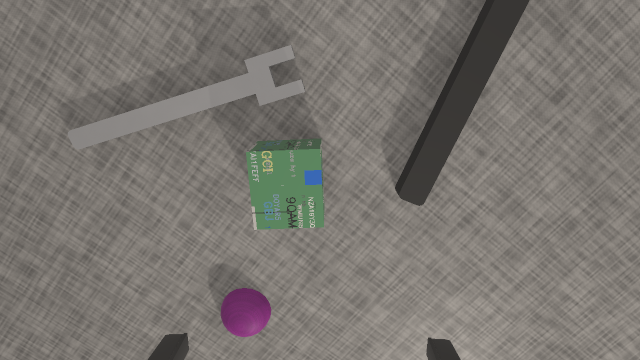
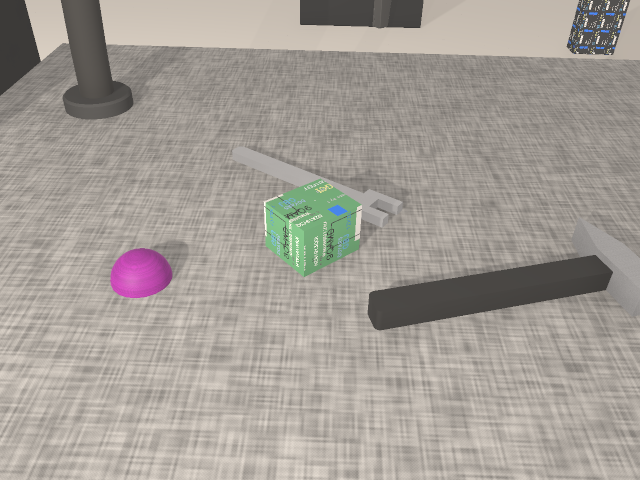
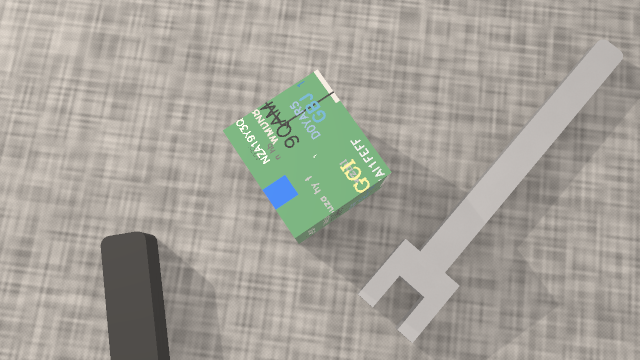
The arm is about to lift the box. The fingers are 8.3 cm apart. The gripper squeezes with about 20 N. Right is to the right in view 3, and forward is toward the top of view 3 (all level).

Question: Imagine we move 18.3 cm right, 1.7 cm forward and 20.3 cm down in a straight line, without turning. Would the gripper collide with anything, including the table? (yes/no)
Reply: no
